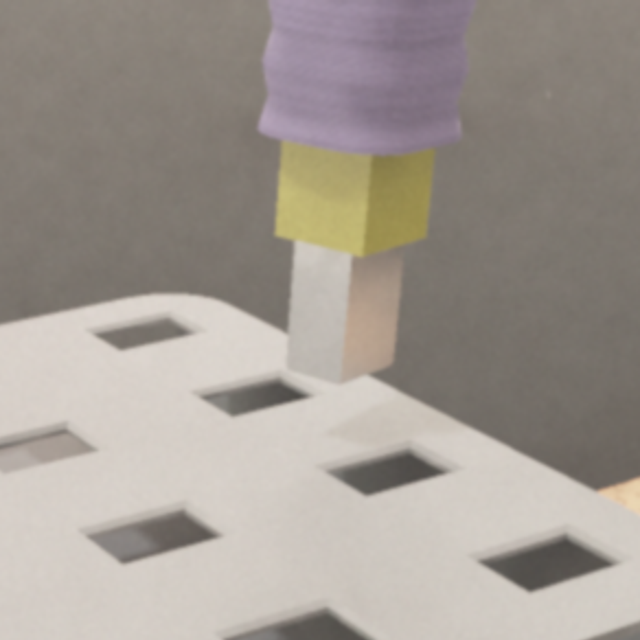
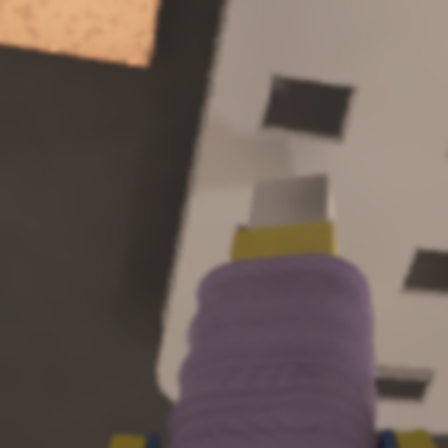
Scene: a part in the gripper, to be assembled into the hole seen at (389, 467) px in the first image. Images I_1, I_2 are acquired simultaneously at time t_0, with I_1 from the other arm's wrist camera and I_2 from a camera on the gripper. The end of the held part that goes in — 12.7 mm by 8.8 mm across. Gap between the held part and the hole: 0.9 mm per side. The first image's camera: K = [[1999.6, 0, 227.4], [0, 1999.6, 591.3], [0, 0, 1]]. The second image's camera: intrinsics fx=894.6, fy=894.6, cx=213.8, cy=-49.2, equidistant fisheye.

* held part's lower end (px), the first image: (339, 368)
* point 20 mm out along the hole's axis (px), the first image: (391, 322)
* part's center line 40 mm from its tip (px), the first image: (366, 65)
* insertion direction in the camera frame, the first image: [0.02, 0.89, 0.45]
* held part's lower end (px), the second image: (295, 197)
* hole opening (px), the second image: (307, 109)
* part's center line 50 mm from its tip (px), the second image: (277, 408)
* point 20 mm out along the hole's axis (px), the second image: (316, 171)
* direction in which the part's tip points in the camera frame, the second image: [0.12, -0.30, 0.95]
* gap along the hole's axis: 10.1 mm
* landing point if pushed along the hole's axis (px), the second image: (292, 166)
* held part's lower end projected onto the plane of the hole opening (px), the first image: (339, 437)
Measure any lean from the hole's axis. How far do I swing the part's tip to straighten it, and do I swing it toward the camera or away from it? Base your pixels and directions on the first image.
3°, away from the camera
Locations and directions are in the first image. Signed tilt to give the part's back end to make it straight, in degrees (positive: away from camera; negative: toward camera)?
-3°
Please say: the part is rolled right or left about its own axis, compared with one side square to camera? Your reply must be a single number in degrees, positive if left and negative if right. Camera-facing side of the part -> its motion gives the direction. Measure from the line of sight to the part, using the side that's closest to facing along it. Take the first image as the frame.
33
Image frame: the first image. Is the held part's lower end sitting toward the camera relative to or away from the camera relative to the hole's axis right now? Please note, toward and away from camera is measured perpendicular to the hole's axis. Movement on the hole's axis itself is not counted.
away
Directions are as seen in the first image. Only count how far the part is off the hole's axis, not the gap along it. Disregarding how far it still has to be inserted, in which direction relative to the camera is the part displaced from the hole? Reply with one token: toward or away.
away
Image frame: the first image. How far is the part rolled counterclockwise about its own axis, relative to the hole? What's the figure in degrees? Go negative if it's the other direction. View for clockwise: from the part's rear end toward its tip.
21
